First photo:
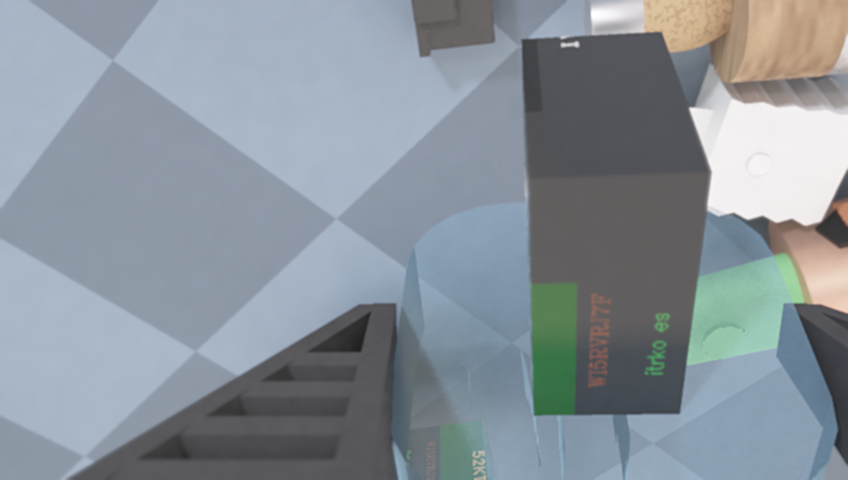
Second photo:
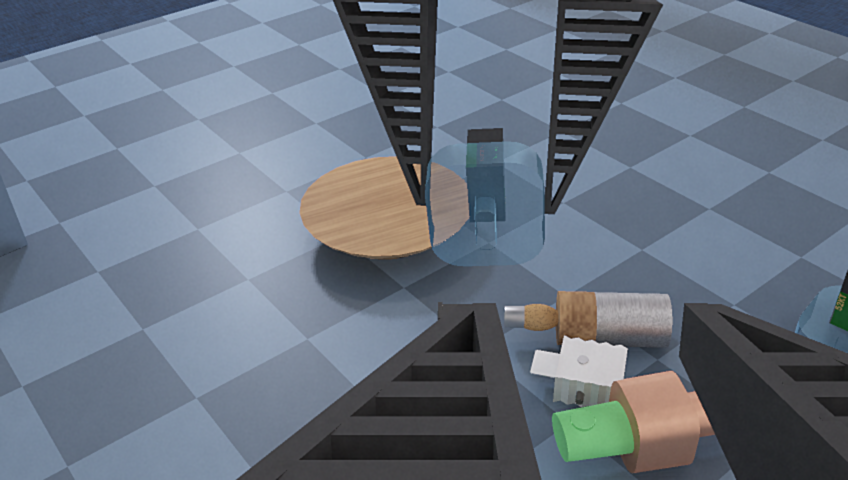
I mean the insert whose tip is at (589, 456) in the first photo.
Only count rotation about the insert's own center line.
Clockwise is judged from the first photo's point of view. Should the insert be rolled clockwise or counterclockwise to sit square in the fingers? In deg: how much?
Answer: counterclockwise, 4°
